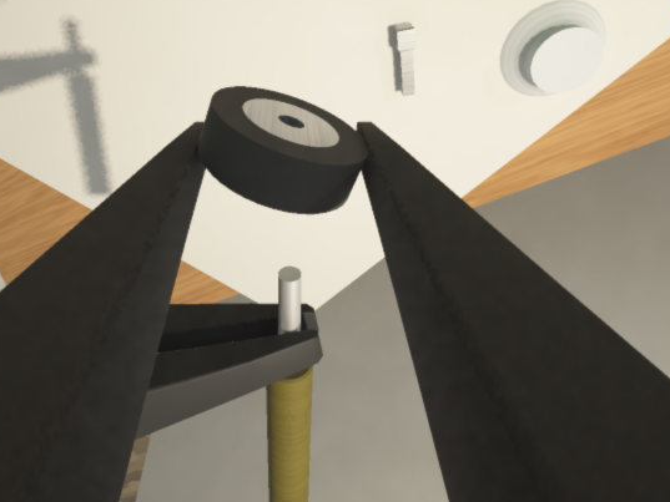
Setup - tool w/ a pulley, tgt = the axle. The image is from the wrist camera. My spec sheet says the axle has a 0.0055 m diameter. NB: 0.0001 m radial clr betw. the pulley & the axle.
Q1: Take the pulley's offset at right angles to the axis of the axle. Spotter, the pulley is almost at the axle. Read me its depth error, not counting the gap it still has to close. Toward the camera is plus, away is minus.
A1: -3.4 mm
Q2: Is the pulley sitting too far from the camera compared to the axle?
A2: Yes
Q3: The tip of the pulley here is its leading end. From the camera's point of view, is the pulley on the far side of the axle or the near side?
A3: The far side
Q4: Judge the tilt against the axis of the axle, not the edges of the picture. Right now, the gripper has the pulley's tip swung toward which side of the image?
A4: Left
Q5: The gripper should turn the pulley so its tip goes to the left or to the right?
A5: So the tip goes to the right.
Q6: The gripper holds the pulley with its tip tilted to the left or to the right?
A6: The tip is tilted to the left.
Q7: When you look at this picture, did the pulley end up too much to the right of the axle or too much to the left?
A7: left
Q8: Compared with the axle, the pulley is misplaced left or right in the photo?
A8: Left
